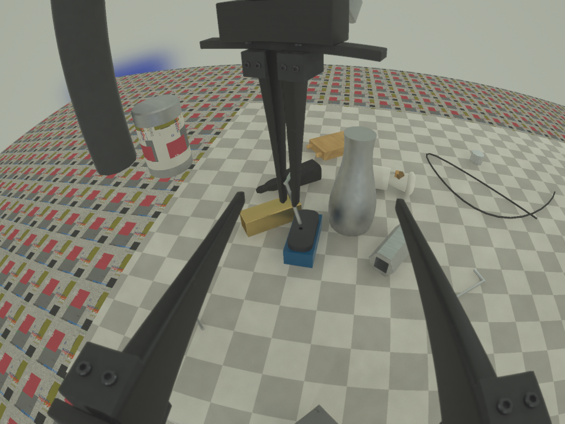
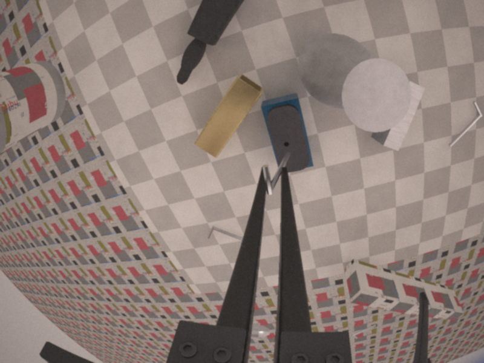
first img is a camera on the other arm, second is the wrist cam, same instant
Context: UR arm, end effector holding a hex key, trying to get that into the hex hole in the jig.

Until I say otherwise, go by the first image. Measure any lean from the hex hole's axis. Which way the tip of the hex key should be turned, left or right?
It should be turned to the left.

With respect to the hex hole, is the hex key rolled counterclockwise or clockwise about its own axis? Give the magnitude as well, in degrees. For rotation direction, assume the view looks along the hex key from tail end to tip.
Unclear from this view: probably between 33.0° clockwise and 22.0° counterclockwise. I'd look again from closer, or from another side.

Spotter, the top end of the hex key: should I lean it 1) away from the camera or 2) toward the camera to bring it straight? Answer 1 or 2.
2

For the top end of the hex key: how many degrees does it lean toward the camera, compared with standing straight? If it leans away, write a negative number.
-3.6°

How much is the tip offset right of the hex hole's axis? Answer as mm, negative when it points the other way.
-0.4

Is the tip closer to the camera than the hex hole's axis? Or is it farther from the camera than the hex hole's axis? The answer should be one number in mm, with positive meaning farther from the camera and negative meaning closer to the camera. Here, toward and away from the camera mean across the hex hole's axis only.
-3.2

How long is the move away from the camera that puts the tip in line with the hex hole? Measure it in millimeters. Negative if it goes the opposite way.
3.2
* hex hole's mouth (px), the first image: (300, 228)
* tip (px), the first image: (300, 223)
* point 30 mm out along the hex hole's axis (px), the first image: (300, 202)
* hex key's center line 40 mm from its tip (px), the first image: (286, 185)
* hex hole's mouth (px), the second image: (286, 144)
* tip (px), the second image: (288, 153)
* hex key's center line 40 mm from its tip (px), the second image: (271, 187)
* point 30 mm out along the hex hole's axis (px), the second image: (287, 164)
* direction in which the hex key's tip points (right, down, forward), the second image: [0.37, -0.54, 0.76]
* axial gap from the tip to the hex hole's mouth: 9.0 mm
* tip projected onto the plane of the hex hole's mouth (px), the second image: (287, 148)
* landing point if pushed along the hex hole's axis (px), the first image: (300, 230)
